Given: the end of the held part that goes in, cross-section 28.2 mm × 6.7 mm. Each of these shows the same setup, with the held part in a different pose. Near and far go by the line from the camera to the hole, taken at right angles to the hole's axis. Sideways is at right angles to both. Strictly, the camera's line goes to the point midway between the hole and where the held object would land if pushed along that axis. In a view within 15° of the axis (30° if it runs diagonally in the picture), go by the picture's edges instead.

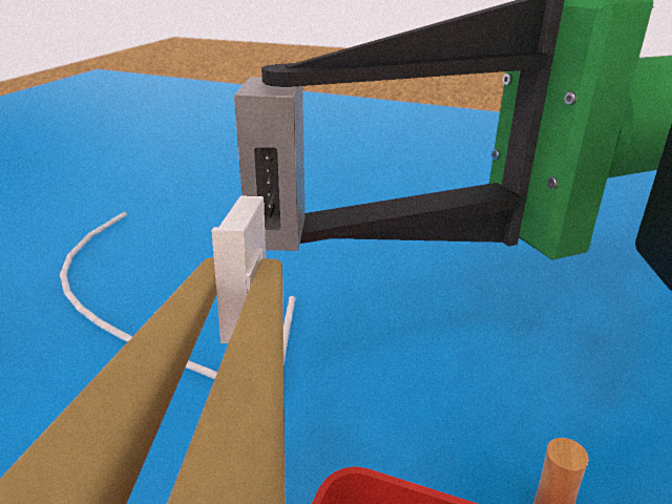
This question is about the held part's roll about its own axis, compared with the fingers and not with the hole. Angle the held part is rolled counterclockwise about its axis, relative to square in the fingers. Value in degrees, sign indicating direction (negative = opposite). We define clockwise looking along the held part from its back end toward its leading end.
0
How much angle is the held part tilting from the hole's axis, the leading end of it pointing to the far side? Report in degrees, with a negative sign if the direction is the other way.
6
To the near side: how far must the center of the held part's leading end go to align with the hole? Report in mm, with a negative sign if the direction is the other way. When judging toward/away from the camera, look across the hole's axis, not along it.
5.1
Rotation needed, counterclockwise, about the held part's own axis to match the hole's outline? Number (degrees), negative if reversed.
0
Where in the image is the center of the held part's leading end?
[254, 243]
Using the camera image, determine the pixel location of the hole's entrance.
[267, 190]
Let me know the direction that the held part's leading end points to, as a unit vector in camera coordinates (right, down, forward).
[0.03, -0.38, 0.92]

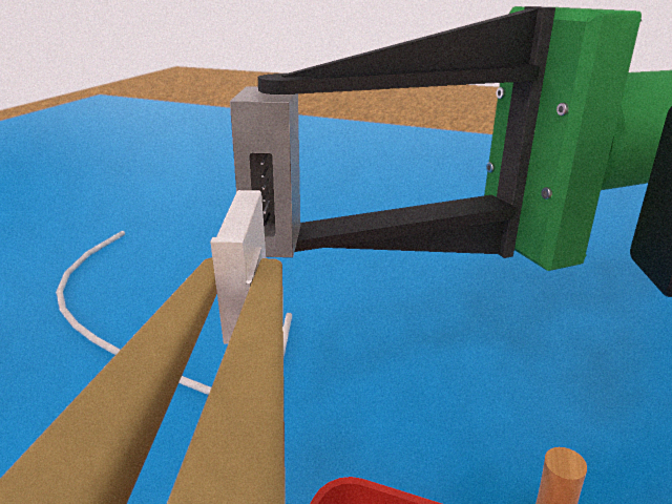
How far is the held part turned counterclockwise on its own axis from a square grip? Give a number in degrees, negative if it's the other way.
0
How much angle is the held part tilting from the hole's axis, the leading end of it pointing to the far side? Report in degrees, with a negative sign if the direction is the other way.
-5
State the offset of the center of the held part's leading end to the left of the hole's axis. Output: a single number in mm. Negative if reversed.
-2.0
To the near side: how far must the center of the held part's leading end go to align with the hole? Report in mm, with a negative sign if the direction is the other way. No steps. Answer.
1.5
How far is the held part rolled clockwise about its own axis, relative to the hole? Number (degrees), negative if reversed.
0
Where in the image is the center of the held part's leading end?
[252, 235]
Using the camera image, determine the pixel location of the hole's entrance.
[262, 196]
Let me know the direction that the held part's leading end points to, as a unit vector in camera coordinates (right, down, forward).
[0.03, -0.51, 0.86]

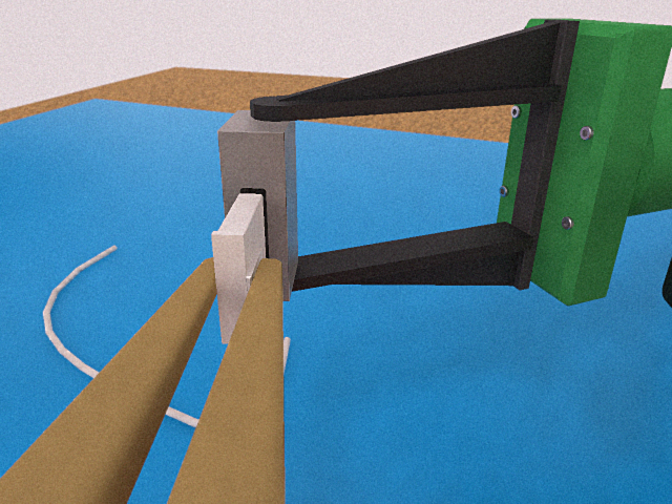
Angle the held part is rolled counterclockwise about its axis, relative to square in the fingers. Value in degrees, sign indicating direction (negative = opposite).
0
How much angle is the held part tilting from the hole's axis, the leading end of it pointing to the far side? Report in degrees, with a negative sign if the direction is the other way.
0
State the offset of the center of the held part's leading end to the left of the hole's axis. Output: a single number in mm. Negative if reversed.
0.0
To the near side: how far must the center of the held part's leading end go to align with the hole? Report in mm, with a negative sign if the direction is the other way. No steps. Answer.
0.0
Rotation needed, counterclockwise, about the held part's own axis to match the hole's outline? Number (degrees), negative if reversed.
0
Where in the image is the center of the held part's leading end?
[253, 240]
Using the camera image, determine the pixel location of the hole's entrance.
[255, 235]
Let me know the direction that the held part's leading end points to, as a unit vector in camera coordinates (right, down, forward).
[0.03, -0.43, 0.90]

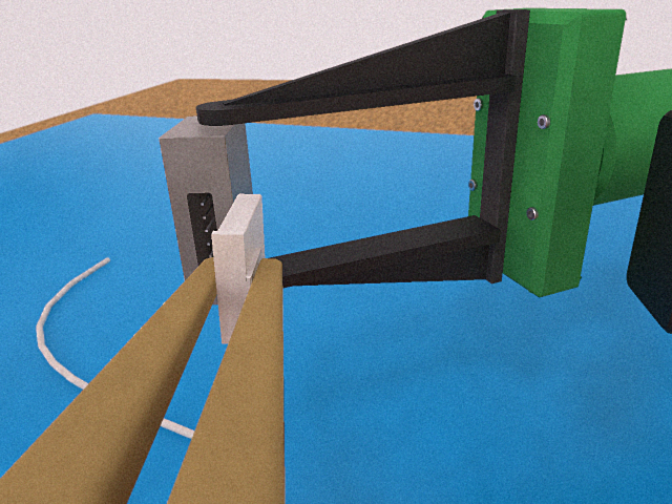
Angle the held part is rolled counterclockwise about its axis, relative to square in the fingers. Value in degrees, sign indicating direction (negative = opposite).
0
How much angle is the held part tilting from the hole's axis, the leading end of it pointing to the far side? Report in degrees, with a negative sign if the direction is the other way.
0
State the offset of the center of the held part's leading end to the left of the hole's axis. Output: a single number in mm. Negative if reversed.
-11.8
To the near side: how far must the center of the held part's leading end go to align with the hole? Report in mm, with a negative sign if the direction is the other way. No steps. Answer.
-8.0
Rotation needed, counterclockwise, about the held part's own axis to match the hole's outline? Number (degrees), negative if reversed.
3
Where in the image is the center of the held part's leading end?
[252, 240]
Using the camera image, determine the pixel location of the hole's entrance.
[206, 239]
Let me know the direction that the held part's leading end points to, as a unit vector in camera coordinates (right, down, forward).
[0.02, -0.43, 0.90]

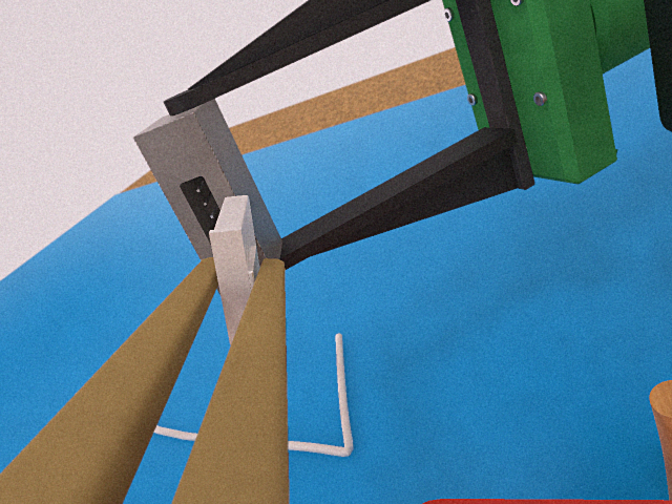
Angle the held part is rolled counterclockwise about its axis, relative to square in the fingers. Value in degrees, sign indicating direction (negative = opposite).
5
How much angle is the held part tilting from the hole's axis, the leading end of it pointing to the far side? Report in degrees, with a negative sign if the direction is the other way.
3
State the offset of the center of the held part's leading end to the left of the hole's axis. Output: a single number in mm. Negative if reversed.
-9.6
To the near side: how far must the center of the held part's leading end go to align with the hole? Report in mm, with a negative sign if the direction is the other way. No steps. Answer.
1.2
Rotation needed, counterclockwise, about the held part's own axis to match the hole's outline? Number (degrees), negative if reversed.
17
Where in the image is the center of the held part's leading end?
[244, 242]
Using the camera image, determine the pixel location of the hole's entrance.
[214, 225]
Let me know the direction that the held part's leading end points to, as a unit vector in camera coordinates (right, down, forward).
[-0.09, -0.39, 0.92]

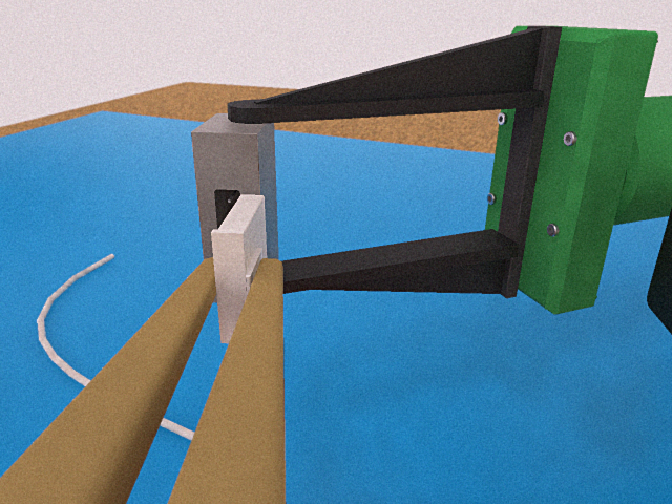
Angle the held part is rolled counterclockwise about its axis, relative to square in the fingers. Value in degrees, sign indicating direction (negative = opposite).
0
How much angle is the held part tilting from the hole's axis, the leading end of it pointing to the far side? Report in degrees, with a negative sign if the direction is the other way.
0
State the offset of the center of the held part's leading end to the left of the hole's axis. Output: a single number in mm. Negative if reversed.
-6.7
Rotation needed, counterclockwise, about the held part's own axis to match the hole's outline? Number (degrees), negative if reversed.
0
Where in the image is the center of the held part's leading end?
[254, 241]
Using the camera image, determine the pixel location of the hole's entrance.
[230, 237]
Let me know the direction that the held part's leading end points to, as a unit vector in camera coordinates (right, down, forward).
[0.05, -0.41, 0.91]

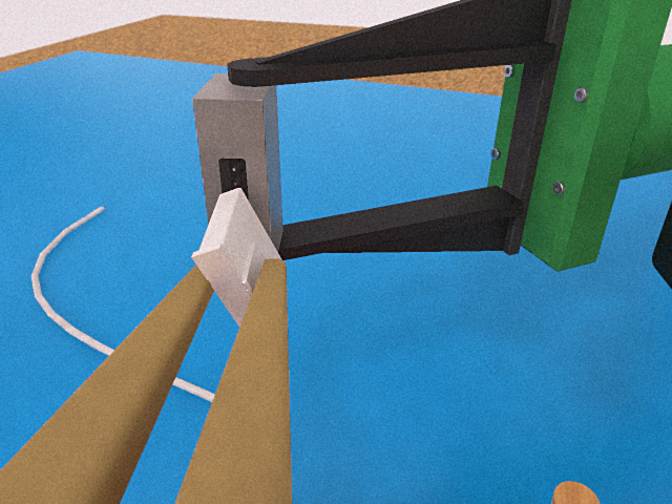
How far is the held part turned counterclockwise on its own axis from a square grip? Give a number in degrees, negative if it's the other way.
22
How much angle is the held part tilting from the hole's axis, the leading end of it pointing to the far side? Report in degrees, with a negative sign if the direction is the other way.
-4
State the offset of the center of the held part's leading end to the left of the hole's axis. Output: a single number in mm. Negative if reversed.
-6.8
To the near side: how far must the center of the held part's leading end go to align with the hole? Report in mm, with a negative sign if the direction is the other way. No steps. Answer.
3.9
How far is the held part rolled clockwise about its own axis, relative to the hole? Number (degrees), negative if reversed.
-22
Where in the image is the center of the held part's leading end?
[253, 231]
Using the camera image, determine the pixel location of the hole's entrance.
[236, 206]
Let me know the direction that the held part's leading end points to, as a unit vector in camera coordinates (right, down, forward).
[0.01, -0.58, 0.81]

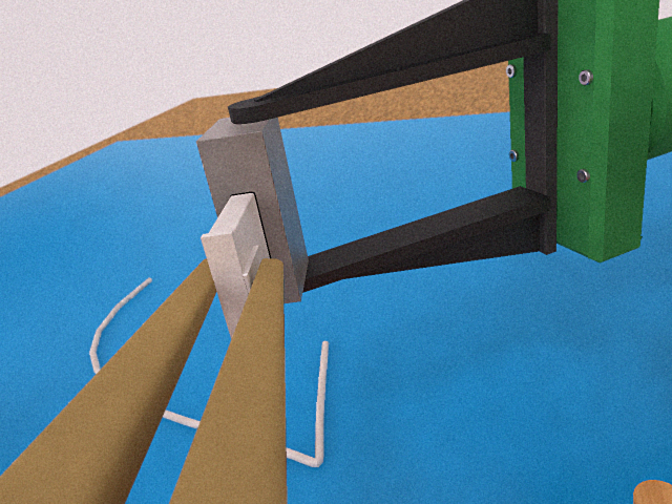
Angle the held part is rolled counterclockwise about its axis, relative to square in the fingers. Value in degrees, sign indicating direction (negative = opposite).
10
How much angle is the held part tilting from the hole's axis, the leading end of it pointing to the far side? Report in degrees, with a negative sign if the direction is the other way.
0
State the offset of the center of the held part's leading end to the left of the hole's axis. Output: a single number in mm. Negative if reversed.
0.0
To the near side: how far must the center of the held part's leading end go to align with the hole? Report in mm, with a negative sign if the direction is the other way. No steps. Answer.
-0.1
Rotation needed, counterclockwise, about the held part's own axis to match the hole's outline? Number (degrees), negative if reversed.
0
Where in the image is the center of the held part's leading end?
[253, 240]
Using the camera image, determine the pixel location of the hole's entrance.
[254, 239]
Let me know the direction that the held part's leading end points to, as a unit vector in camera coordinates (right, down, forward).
[0.03, -0.43, 0.90]
